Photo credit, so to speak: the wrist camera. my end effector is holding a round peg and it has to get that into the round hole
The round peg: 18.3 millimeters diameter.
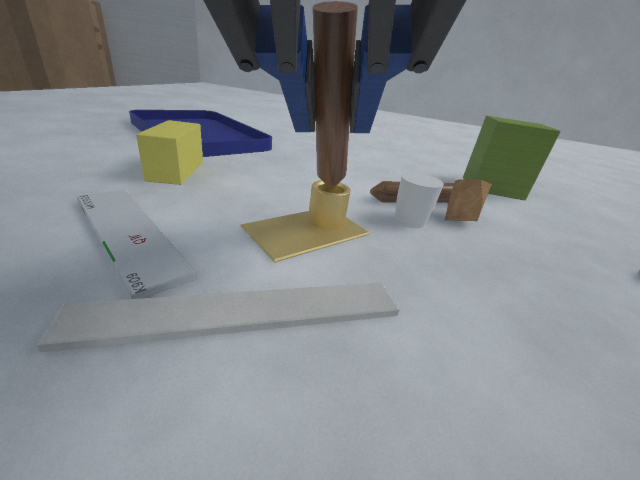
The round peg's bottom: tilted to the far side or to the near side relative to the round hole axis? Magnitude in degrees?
far side, 20 degrees

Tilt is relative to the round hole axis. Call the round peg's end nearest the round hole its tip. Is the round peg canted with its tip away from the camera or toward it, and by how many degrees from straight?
Tip away from the camera, 20°

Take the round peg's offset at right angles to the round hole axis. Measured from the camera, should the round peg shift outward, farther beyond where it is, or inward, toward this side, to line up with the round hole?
Outward

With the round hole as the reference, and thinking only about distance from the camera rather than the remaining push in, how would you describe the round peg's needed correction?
Further from the camera

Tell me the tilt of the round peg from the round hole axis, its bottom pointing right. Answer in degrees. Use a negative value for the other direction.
6

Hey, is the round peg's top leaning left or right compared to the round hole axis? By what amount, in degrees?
left, 6 degrees
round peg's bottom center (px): (331, 186)
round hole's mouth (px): (331, 187)
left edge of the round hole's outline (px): (317, 185)
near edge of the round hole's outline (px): (330, 192)
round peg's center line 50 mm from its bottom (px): (332, 110)
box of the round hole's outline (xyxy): [317, 182, 344, 192]
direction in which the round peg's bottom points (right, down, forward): [0.01, 0.65, 0.76]
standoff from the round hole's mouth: 3.5 mm
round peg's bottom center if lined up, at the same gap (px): (332, 182)
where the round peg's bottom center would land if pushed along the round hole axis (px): (330, 191)
